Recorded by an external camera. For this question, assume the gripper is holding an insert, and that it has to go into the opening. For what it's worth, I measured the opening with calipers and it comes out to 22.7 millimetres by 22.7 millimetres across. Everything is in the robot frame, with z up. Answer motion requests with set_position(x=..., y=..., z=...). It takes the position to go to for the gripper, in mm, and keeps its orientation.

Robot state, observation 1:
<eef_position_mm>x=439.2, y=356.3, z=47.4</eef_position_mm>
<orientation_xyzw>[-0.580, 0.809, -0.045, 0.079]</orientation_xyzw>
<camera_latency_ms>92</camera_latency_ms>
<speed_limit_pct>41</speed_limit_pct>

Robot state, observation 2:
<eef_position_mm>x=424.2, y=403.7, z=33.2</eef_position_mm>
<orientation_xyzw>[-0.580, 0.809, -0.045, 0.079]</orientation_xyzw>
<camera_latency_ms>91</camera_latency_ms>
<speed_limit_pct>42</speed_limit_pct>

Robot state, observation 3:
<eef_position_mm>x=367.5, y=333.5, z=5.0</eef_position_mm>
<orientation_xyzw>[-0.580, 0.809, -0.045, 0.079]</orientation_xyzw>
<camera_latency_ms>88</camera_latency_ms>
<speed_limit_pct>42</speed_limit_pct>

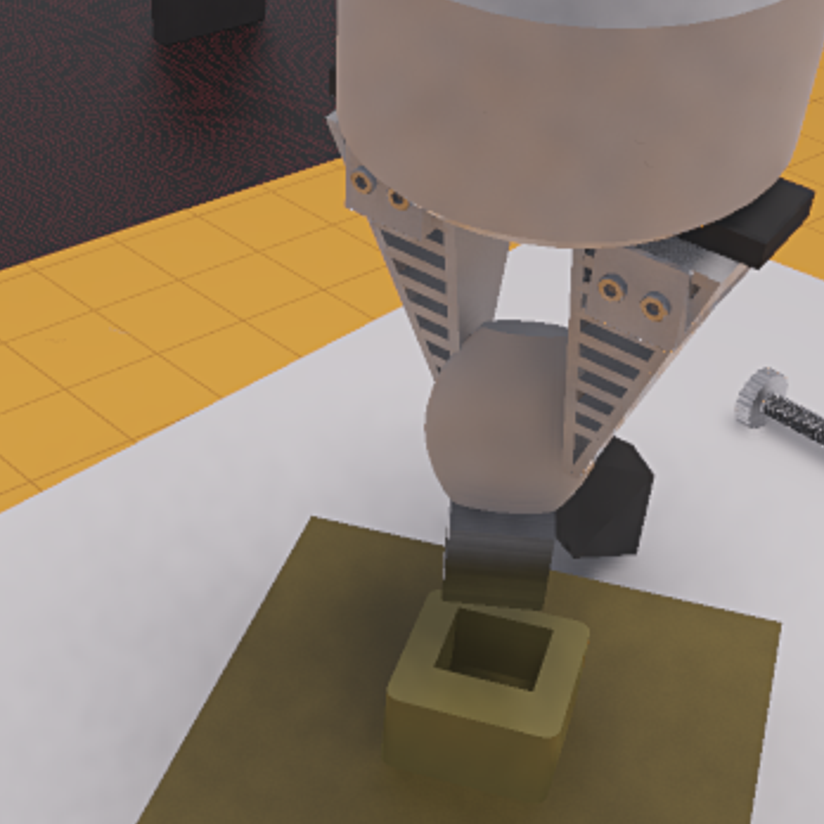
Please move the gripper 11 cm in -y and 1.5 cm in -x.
set_position(x=352.5, y=223.5, z=5.0)
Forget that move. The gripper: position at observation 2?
x=424.2, y=403.7, z=33.2
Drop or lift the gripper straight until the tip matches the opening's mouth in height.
set_position(x=367.5, y=333.5, z=-14.5)
